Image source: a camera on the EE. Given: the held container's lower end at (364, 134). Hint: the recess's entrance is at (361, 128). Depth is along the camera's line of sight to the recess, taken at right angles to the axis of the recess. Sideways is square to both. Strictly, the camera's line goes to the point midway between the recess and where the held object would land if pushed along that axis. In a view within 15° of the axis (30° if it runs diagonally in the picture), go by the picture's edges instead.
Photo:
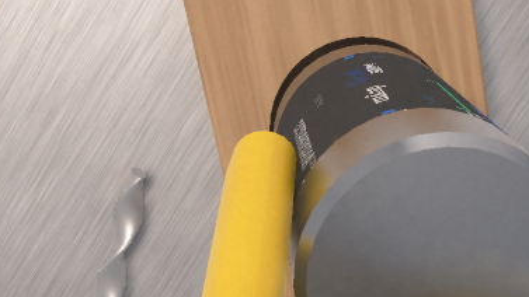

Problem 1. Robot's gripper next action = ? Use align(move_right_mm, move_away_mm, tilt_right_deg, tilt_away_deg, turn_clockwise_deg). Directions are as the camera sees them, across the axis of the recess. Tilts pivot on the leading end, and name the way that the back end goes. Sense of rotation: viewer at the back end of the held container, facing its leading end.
align(0.0, -0.4, 0, 0, 0)

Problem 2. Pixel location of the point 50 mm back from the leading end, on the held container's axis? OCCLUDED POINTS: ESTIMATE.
(393, 187)

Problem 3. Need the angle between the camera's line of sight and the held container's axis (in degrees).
16°

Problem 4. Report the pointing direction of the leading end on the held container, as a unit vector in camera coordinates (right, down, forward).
[-0.11, -0.28, 0.95]

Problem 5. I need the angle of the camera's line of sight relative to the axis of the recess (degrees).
15°

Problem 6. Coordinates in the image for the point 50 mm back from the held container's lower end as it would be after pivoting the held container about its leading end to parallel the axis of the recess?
(393, 187)

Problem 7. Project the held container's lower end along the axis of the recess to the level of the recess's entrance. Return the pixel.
(361, 129)
